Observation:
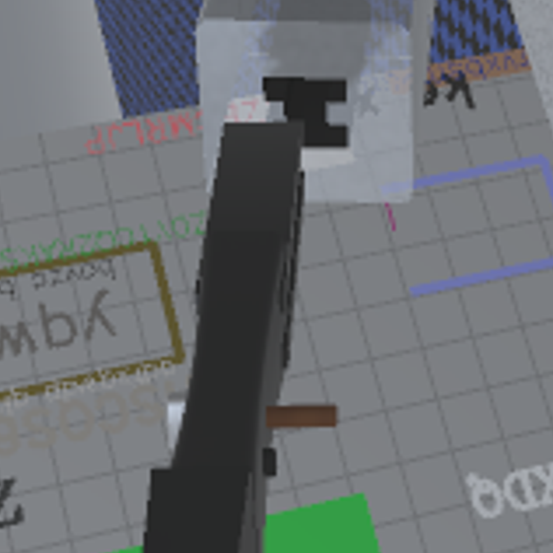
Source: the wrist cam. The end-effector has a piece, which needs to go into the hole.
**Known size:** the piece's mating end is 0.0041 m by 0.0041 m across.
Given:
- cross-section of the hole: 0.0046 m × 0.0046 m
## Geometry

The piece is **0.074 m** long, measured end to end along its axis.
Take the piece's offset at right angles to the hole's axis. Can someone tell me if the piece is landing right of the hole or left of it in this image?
It's landing left of it.
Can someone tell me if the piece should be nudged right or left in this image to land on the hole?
It should be nudged right.
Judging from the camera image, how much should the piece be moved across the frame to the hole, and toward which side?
1.7 mm toward the right
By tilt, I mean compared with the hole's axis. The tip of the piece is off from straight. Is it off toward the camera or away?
away
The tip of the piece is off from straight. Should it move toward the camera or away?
toward
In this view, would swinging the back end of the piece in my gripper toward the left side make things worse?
No
